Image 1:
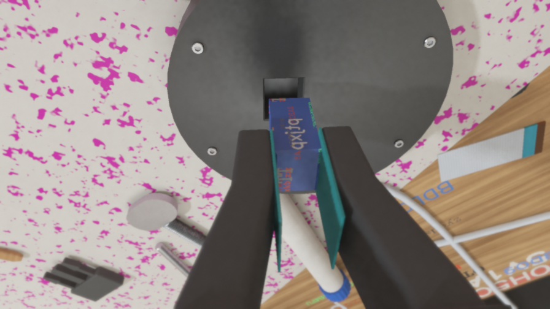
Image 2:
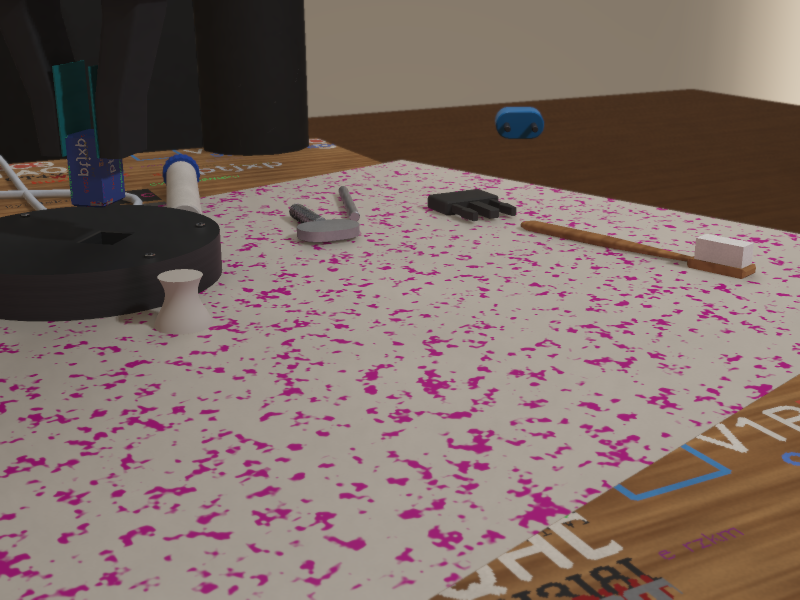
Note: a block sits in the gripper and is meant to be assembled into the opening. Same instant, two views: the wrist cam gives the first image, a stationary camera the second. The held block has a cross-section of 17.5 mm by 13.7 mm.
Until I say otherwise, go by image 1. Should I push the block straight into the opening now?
Not yet. Shift the block 0.7 mm left and 2.5 mm farther from the camera. Then guide it straight in.
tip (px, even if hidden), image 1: x=288, y=117
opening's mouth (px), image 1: x=283, y=100
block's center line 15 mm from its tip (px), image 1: x=292, y=145
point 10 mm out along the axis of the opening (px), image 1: x=286, y=115
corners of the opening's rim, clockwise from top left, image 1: x=264, y=79, x=303, y=78, x=301, y=118, x=264, y=120
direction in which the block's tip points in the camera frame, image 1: [-0.07, -0.68, 0.73]
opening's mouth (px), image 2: x=106, y=237
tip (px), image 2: x=99, y=202
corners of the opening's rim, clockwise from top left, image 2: x=77, y=242, x=100, y=230, x=133, y=232, x=112, y=244
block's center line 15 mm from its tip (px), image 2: x=95, y=164
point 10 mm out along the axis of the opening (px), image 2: x=103, y=212
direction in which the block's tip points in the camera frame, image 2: [0.00, 0.95, 0.31]
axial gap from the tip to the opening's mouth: 14.8 mm
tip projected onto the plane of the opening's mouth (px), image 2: x=102, y=238
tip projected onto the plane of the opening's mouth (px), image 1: x=284, y=94
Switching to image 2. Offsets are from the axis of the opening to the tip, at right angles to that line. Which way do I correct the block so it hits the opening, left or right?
right
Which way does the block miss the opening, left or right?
left
